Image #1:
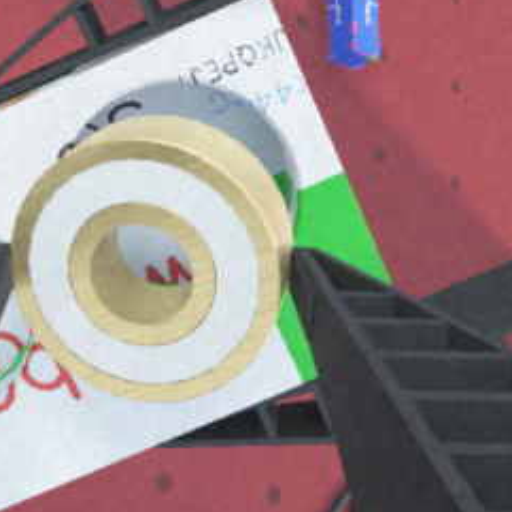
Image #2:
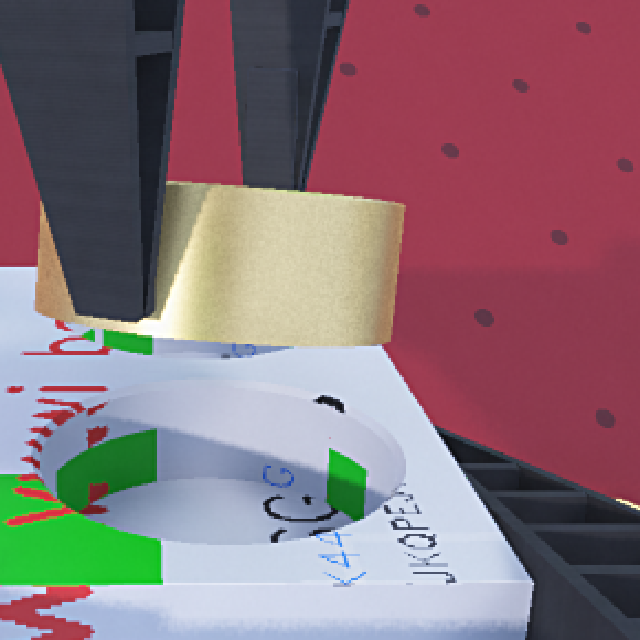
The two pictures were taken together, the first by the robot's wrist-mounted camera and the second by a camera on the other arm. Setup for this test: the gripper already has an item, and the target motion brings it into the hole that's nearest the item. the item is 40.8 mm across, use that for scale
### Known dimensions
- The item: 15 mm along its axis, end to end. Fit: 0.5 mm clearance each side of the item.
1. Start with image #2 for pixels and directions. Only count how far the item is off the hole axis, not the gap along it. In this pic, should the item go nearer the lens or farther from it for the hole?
Nearer
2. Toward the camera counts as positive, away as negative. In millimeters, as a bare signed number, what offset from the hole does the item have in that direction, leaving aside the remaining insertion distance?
-2.8
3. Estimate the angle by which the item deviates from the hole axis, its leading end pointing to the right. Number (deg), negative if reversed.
-4
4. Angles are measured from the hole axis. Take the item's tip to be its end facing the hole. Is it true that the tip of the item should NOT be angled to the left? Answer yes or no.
yes
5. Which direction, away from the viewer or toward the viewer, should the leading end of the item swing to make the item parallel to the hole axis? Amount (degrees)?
Away, 13 deg
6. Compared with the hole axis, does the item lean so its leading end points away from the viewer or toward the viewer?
Toward
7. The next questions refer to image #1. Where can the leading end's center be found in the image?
(164, 240)
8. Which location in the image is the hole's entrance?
(177, 202)
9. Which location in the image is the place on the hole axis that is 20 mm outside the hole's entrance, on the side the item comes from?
(179, 240)
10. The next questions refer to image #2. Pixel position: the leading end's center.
(211, 321)
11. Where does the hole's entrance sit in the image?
(216, 447)
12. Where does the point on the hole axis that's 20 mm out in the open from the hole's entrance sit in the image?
(220, 284)
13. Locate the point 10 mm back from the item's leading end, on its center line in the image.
(218, 234)
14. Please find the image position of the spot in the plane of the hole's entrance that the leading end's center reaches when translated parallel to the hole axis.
(208, 437)
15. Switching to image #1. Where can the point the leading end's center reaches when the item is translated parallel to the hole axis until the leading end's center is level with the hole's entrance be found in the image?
(163, 213)
